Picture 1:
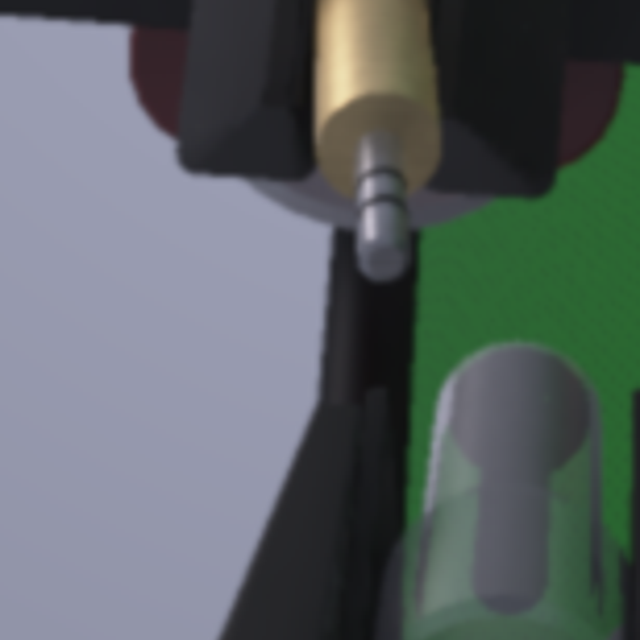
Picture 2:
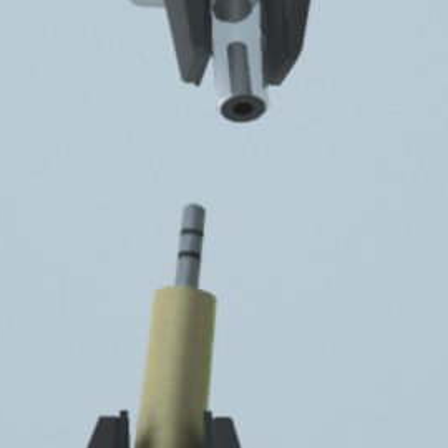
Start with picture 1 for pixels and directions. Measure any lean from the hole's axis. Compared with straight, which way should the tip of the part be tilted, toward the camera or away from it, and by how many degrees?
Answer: Toward the camera, 5°
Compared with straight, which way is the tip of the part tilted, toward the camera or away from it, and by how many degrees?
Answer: Away from the camera, 5°
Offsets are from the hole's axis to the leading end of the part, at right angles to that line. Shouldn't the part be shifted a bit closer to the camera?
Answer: Yes
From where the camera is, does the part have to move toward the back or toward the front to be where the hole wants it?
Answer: front
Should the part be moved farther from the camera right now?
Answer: No
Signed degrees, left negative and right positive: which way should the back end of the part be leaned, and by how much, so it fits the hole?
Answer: +8°
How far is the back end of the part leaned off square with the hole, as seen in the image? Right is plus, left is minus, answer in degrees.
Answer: -8°
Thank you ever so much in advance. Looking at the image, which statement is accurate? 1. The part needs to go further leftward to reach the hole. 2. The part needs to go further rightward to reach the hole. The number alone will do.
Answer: 2
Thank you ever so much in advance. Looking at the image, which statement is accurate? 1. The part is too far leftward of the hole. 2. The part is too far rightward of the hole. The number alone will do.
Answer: 1
